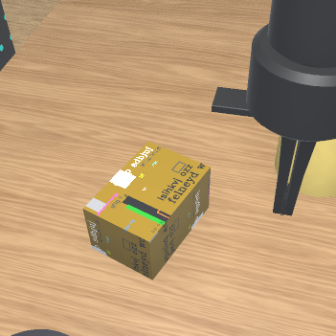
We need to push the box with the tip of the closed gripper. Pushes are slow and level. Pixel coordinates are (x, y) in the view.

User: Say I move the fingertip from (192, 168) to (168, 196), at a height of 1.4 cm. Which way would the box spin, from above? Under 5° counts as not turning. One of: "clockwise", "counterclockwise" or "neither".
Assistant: neither
